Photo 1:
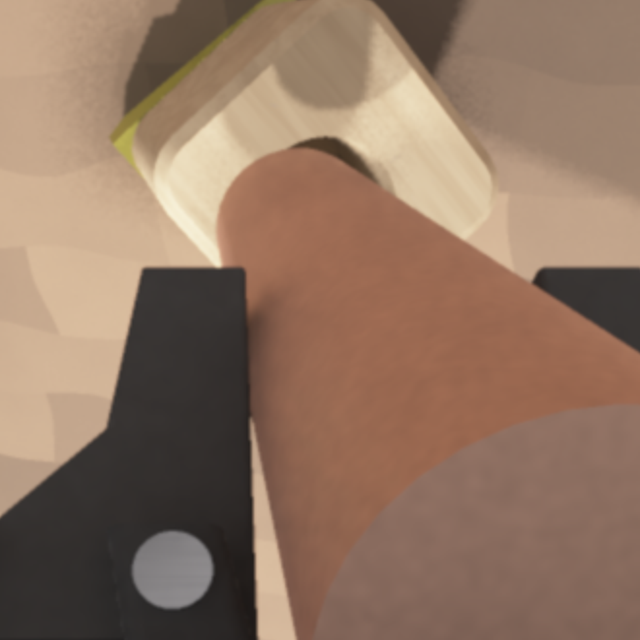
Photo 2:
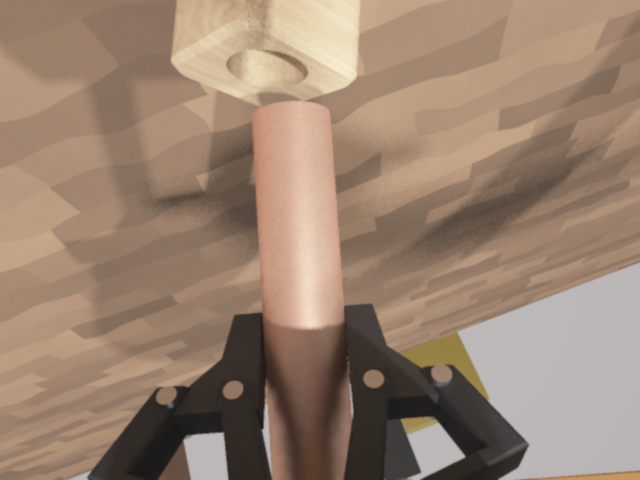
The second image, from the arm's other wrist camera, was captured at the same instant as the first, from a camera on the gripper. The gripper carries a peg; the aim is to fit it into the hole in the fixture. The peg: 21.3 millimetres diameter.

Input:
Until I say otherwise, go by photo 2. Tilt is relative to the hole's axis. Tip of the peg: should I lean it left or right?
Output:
Right.
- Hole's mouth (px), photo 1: [323, 214]
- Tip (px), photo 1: [295, 229]
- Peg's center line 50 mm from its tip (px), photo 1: [364, 331]
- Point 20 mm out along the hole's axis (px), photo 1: [364, 241]
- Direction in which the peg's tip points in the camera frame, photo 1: [-0.01, -0.31, 0.95]
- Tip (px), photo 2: [291, 116]
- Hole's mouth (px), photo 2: [267, 69]
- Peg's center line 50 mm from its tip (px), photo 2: [302, 299]
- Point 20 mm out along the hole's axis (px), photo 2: [262, 139]
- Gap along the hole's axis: 12.9 mm
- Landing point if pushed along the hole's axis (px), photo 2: [294, 71]
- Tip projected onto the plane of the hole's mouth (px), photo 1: [274, 213]
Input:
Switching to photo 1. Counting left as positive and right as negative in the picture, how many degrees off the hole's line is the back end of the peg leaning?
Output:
7°
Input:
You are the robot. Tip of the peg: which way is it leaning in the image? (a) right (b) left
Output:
a
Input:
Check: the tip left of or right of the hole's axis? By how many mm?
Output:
Left, 7.4 mm
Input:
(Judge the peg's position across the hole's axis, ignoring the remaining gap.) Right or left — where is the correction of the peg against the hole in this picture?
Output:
Right
